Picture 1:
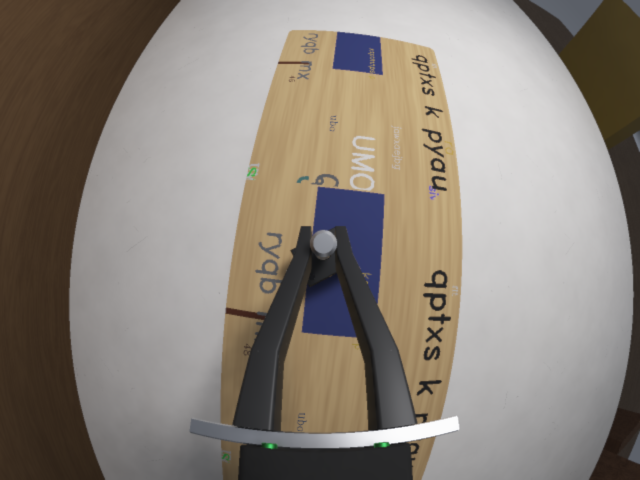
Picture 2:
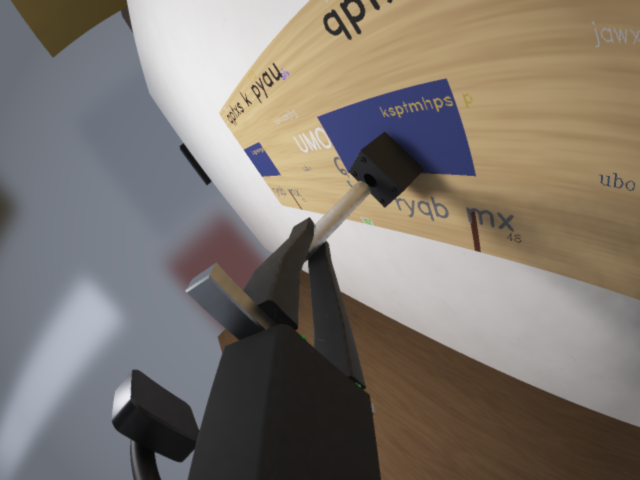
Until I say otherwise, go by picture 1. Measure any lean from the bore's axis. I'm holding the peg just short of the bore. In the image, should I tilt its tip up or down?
Down
